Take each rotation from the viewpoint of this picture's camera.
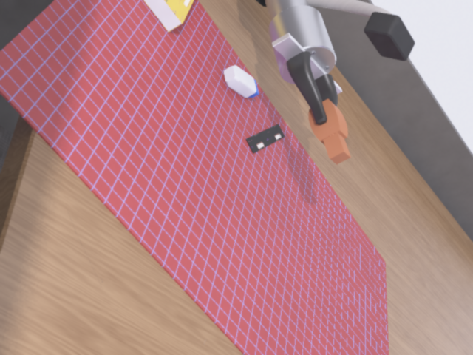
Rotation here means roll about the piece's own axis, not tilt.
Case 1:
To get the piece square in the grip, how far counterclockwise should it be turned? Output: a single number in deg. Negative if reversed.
0.3
